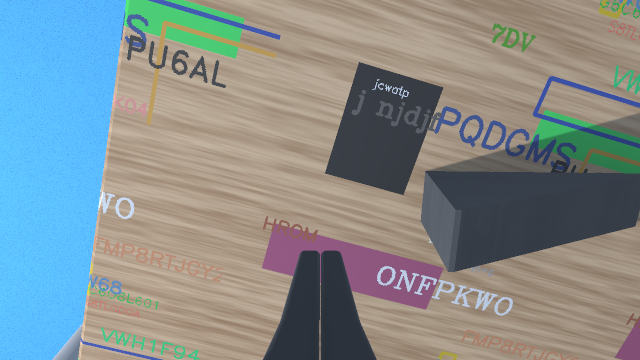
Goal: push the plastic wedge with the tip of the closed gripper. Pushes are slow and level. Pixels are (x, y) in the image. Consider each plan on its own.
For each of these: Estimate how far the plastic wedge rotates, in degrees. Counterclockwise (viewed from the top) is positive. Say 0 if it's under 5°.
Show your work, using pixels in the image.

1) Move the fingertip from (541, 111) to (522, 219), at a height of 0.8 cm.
Center of mass: (513, 210)
Looking along the push, its line passes 0.7 cm left of the center of mass.
Pushing on the left turns it clockwise.
Answer: -24

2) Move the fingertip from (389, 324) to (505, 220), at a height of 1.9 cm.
Center of mass: (513, 210)
Looking along the push, its line passes 0.2 cm left of the center of mass.
The fingertip meets that side 41° from head-on, so it slides along it, and the force ends up left of the center of mass.
That turns it clockwise.
Answer: -10

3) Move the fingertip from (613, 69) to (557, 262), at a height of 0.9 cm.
Center of mass: (513, 210)
Looking along the push, its line passes 2.5 cm left of the center of mass.
Pushing on the left turns it clockwise.
Answer: -49
